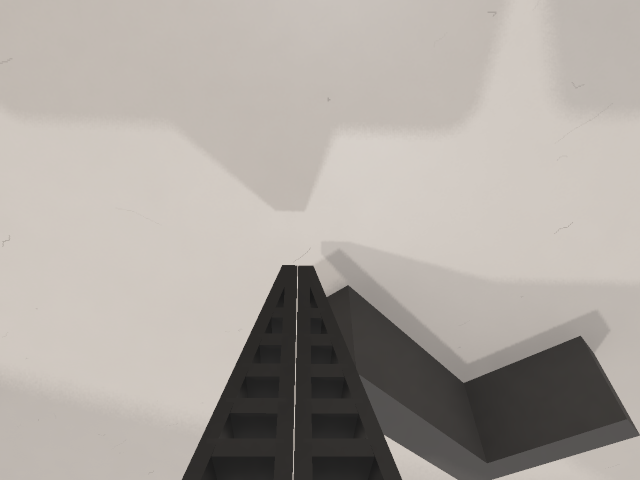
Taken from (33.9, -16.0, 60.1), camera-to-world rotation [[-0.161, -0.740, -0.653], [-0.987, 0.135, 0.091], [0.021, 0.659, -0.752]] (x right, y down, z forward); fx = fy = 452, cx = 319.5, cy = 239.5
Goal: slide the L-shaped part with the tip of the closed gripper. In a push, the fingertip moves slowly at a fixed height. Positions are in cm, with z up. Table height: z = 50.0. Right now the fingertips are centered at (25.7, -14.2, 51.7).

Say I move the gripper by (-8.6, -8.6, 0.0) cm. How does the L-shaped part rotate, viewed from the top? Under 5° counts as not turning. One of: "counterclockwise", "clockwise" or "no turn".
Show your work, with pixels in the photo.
The push goes from (297, 271) to (572, 404).
In the photo, it goes mostly right.
The center of mass is at (459, 399).
The push's line passes above the center of mass.
Pushing right, above the center of mass, turns it clockwise.
Answer: clockwise
